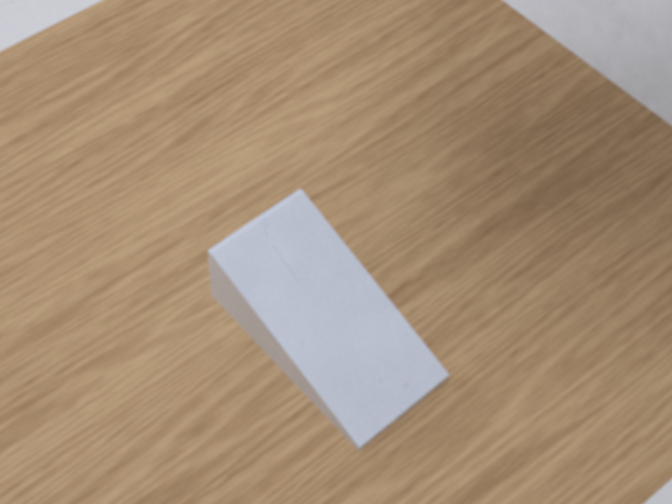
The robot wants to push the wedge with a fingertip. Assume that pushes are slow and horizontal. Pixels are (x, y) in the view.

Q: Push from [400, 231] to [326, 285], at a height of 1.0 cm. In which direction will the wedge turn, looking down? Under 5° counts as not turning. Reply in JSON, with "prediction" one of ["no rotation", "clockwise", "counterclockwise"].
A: {"prediction": "no rotation"}
